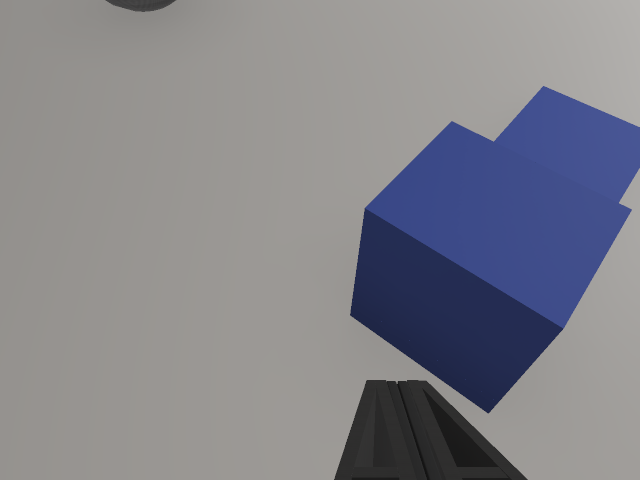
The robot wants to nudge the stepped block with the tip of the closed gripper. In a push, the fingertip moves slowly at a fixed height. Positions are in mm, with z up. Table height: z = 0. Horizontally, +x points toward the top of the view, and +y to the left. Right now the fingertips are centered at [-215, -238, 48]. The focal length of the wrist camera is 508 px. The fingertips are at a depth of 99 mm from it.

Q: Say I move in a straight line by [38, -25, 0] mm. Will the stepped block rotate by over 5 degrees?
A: No
